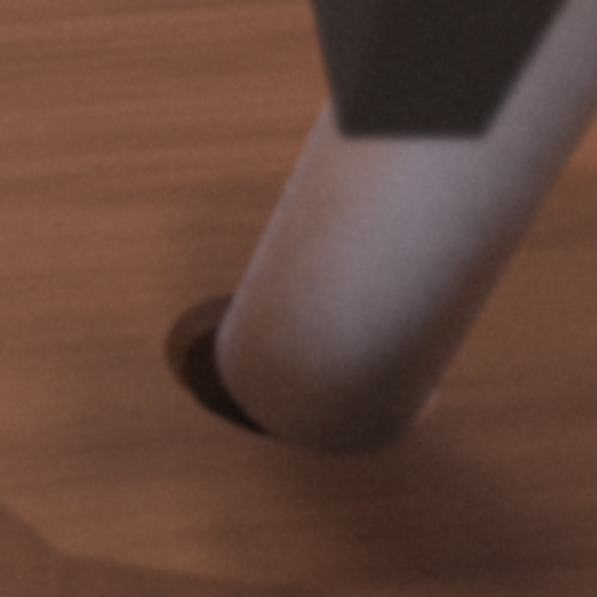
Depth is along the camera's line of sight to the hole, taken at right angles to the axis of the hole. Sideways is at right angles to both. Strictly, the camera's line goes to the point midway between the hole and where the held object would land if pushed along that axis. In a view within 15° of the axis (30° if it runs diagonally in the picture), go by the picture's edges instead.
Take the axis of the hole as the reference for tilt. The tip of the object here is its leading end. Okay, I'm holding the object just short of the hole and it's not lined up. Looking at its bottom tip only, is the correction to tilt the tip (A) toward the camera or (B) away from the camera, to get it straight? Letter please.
A
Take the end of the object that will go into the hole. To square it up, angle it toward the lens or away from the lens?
Toward the lens
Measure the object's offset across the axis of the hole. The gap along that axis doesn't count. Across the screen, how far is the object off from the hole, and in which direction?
1 mm to the right
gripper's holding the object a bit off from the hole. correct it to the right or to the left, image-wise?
to the left
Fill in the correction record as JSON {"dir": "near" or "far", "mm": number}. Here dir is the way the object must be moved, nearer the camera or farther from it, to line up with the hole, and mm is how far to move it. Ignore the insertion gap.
{"dir": "far", "mm": 4}
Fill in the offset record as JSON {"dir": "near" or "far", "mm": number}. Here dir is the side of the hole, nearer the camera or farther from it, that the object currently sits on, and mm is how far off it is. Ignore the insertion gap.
{"dir": "near", "mm": 4}
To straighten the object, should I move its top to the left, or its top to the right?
Top to the left
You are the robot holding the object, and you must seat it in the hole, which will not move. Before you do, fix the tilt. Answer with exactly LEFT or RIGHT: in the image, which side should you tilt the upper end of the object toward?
LEFT
